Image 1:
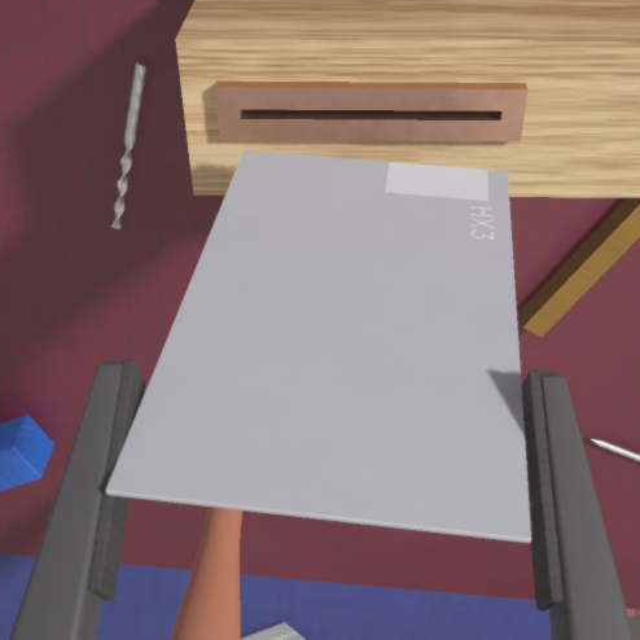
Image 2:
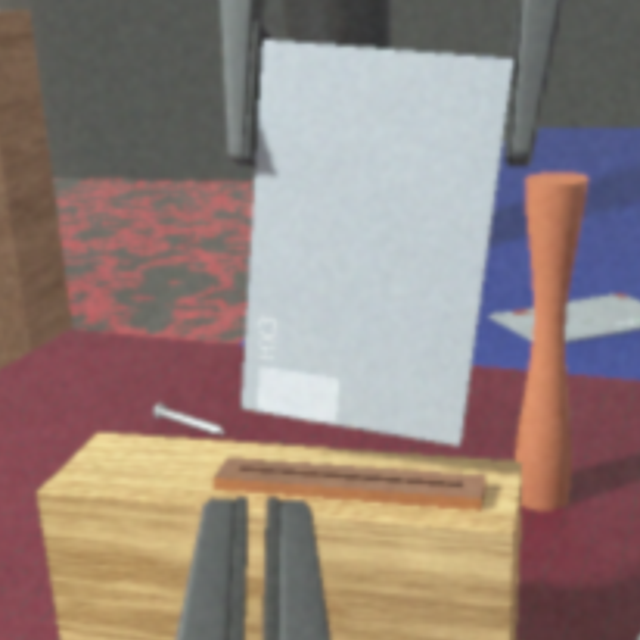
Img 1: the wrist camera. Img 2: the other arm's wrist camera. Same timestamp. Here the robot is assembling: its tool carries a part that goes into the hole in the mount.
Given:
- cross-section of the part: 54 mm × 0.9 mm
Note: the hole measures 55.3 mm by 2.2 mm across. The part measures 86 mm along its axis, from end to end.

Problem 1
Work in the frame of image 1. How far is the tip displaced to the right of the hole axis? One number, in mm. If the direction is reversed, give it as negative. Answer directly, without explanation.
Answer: 0
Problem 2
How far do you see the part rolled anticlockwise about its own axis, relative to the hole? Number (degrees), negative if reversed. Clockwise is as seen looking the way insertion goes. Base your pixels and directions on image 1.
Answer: -1
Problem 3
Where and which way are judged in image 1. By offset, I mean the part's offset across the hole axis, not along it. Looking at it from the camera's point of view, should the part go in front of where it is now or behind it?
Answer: front
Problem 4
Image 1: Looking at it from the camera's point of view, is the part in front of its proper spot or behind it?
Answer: behind
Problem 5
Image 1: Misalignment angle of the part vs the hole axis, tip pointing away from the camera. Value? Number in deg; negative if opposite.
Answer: -3
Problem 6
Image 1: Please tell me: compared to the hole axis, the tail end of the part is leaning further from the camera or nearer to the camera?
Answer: Further
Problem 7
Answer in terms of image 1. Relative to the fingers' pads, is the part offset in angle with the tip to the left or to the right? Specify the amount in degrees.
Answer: Right, 6 degrees
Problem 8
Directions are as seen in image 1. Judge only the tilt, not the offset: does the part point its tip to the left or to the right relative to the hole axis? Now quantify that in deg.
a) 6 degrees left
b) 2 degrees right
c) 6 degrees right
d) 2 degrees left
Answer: c
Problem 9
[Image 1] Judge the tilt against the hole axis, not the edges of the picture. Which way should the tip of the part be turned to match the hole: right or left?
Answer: Left
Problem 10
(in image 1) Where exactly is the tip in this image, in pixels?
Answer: (374, 161)
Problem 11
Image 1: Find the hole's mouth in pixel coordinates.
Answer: (370, 115)
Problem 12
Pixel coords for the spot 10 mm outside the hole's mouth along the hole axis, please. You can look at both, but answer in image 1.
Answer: (371, 135)
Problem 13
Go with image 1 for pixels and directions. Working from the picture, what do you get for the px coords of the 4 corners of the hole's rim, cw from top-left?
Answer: (240, 109), (501, 111), (499, 120), (241, 119)
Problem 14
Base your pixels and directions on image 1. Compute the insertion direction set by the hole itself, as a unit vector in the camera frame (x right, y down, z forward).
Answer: [0.01, -0.59, 0.81]
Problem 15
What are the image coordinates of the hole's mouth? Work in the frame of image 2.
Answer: (347, 476)
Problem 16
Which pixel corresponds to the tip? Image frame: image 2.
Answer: (348, 425)
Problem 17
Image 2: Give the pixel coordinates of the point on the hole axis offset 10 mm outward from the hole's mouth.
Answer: (346, 438)
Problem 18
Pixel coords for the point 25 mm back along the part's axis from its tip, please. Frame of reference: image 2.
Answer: (357, 326)
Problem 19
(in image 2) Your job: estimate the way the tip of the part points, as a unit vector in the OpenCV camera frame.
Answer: [-0.07, 0.93, 0.35]
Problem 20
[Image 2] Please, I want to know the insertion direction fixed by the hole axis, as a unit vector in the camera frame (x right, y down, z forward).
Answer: [0.06, 0.92, 0.39]
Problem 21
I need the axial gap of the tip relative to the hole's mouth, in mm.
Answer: 11 mm
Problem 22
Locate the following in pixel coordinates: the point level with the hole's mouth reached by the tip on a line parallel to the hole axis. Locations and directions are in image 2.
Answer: (349, 466)
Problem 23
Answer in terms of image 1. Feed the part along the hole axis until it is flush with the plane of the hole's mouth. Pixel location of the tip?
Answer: (373, 138)
